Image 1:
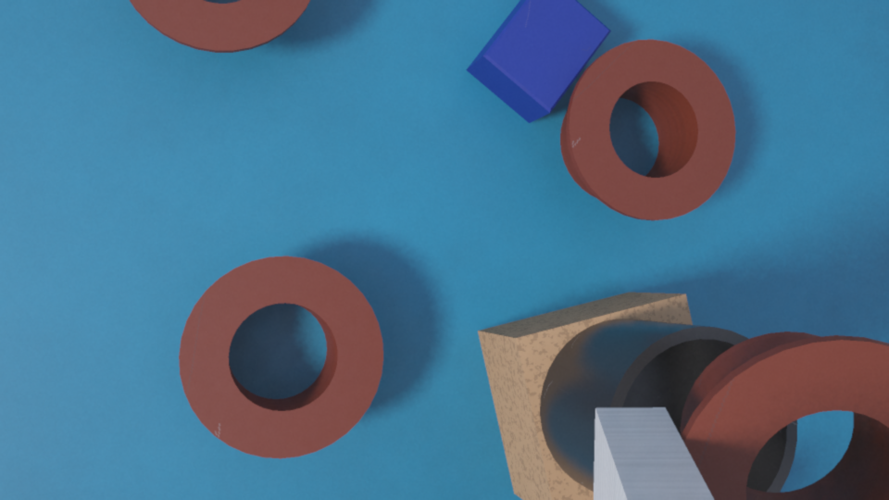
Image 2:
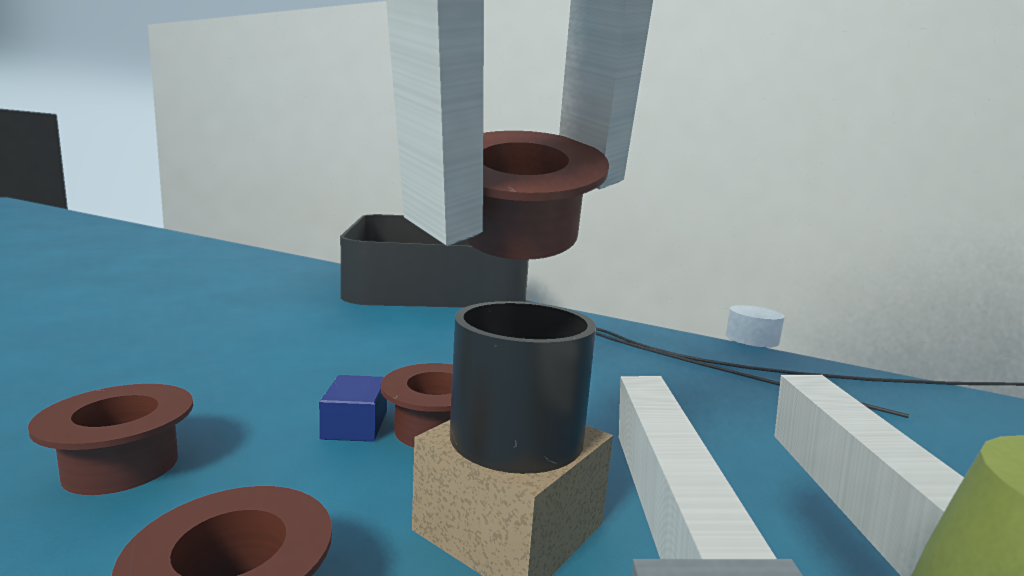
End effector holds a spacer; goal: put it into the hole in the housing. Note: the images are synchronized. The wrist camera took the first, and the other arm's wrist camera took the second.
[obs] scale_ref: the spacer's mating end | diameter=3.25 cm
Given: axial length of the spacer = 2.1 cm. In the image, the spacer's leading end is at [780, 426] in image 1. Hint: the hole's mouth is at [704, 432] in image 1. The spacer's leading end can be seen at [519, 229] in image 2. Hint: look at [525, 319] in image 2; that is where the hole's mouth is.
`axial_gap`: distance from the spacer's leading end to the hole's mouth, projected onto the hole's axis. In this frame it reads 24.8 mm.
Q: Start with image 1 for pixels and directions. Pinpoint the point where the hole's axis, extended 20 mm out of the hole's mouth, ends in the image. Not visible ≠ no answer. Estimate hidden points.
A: [765, 451]
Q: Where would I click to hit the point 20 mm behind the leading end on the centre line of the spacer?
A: [827, 485]
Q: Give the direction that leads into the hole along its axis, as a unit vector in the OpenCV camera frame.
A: [-0.24, 0.03, 0.97]
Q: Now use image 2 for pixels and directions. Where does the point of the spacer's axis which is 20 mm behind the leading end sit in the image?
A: [523, 161]
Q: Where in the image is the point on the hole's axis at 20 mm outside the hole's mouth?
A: [530, 249]
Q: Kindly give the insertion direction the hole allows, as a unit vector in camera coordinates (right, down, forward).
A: [-0.07, 0.97, 0.22]
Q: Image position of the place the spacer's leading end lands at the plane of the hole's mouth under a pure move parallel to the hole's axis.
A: [513, 315]
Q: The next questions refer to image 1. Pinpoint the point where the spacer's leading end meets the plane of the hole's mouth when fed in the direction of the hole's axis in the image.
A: [703, 406]
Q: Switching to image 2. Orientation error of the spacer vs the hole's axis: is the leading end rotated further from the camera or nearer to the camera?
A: Further
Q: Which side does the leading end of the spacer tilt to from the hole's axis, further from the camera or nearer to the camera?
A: Further
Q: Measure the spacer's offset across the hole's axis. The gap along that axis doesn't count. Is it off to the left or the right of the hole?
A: left
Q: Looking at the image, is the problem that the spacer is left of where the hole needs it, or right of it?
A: It's left of it.
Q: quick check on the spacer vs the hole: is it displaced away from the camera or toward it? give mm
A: away from the camera, 3.5 mm
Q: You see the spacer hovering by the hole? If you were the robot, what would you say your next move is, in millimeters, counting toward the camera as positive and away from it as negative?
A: +3.5 mm
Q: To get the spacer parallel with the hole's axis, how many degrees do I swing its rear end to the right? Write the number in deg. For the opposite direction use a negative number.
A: 1
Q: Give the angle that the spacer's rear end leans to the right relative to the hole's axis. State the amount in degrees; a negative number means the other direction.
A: -1
